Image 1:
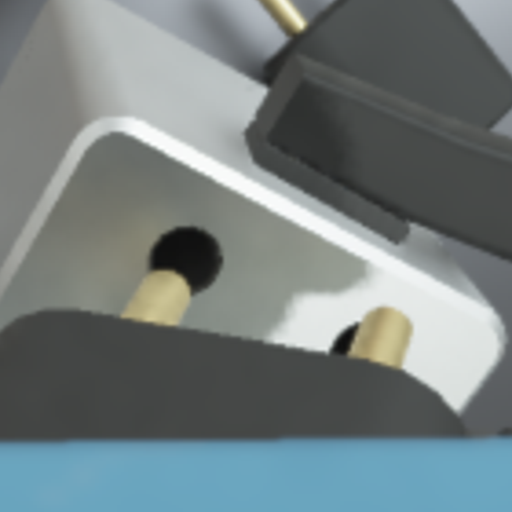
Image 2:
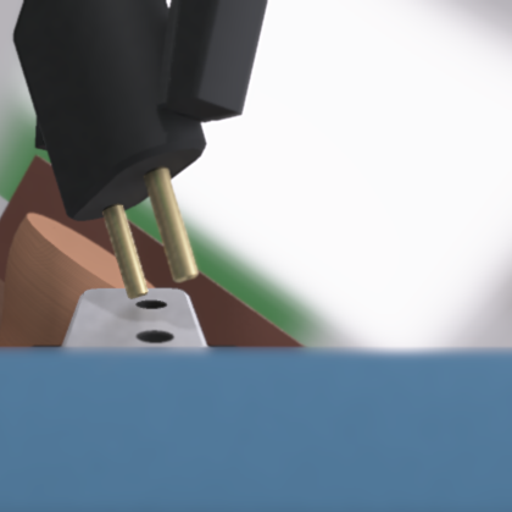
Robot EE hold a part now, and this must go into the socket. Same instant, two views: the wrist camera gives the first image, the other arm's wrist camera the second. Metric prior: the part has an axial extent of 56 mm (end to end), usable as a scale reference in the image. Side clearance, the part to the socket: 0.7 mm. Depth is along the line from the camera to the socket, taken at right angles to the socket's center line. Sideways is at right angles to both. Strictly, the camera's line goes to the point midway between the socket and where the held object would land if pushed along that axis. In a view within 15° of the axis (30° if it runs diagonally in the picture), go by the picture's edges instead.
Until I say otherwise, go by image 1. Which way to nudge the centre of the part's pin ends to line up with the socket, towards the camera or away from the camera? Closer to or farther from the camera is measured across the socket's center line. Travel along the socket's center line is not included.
Away
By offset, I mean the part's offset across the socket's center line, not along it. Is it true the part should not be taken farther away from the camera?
No
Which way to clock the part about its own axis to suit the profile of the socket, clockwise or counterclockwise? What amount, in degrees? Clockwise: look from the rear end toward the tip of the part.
29° clockwise
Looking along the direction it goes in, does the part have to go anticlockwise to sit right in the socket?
No
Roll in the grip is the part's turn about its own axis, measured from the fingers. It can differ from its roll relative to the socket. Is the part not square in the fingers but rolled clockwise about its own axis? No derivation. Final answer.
Yes
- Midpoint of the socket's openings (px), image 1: (276,308)
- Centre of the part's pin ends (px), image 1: (275,307)
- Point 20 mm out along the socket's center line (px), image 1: (324,412)
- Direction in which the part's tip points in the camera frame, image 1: [0.33, -0.54, 0.77]
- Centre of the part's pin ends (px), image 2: (160,289)
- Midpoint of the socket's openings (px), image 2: (153,318)
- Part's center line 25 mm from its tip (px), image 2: (121,157)
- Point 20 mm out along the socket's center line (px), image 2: (154,208)
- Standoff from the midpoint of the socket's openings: 5 mm
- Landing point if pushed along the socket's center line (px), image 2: (160,315)
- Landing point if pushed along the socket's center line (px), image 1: (264,284)
